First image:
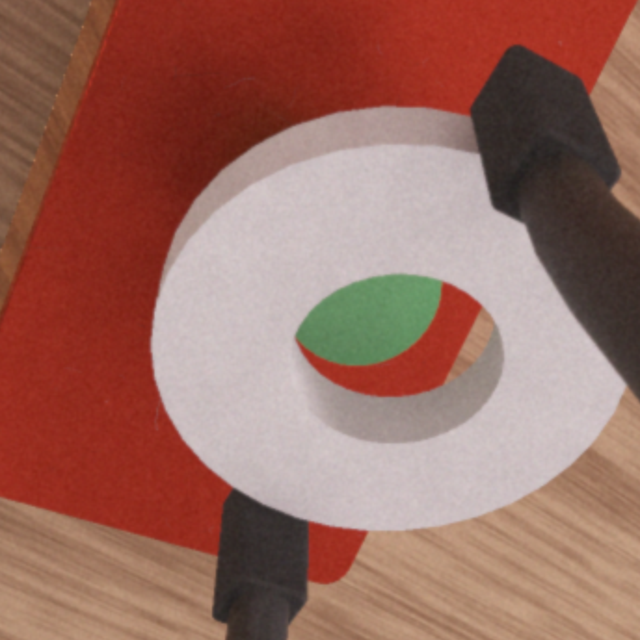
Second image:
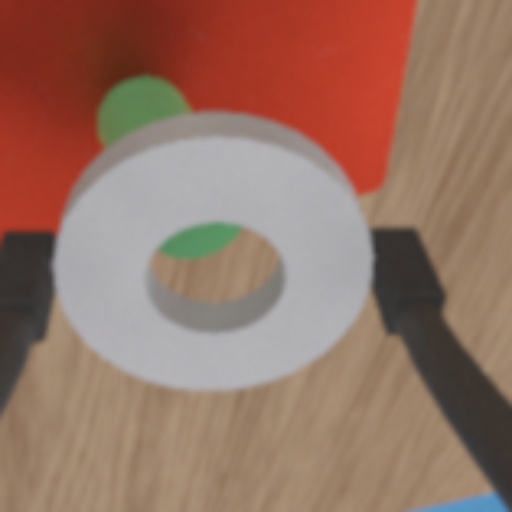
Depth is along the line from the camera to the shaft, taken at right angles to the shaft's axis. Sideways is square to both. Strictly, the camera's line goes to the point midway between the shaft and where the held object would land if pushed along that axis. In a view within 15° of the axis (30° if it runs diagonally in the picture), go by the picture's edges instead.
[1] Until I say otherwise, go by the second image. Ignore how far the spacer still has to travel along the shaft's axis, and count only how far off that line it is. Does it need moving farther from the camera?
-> No.

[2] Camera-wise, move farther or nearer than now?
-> Nearer

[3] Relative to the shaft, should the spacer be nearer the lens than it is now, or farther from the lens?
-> Nearer

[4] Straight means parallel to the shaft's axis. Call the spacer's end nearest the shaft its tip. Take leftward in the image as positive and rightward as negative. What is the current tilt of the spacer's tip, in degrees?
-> -15°

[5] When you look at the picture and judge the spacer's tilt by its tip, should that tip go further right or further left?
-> The tip should go further left.

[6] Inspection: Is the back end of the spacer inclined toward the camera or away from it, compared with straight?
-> The back end is inclined 9° toward the camera.
